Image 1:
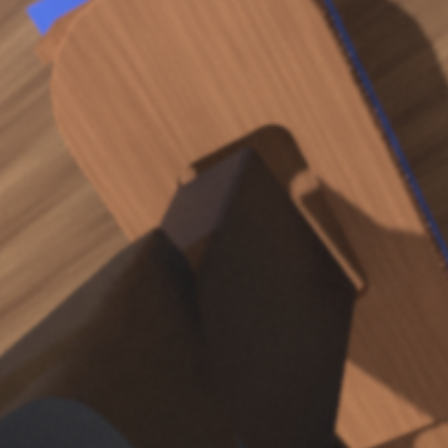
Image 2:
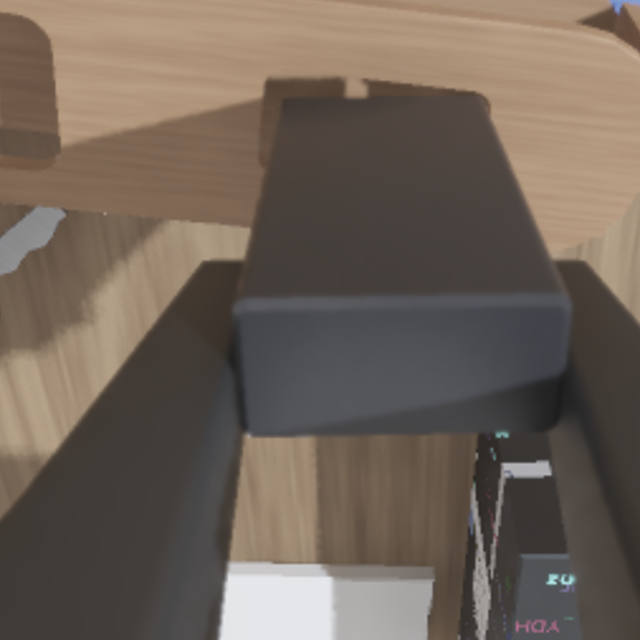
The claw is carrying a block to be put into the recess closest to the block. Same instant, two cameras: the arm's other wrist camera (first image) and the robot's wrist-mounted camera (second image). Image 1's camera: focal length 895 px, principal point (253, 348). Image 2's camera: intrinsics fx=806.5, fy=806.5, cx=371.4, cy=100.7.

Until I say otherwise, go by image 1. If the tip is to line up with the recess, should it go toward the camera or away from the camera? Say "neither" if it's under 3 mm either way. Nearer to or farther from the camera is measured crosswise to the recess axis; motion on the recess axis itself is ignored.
neither
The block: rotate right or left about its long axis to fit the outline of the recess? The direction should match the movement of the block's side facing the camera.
right
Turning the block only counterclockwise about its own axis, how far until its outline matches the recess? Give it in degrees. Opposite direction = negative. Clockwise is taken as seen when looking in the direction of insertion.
-8
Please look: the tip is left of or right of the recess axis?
left
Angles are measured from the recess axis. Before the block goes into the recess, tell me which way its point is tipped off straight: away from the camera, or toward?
Toward
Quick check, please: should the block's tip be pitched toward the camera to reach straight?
No
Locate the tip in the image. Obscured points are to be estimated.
(268, 240)
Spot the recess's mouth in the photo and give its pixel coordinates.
(276, 235)
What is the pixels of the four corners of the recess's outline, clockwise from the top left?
(169, 174), (282, 115), (376, 291), (271, 338)
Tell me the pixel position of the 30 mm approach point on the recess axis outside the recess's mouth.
(280, 329)
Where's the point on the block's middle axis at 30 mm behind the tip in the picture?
(234, 351)
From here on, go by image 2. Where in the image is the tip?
(381, 143)
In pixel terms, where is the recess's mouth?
(372, 135)
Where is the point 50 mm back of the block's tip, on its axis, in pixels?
(399, 342)
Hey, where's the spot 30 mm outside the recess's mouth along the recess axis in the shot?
(372, 264)
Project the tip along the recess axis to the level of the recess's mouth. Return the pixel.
(381, 131)
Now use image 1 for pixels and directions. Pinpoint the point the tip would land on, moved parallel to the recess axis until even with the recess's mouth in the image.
(268, 231)
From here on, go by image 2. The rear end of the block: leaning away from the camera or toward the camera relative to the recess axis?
toward
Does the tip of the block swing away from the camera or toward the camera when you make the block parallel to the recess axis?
toward
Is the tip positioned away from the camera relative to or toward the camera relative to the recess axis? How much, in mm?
toward, 0.7 mm
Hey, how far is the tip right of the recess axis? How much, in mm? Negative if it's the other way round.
1.5
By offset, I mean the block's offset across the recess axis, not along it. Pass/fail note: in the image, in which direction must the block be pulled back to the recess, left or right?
Left
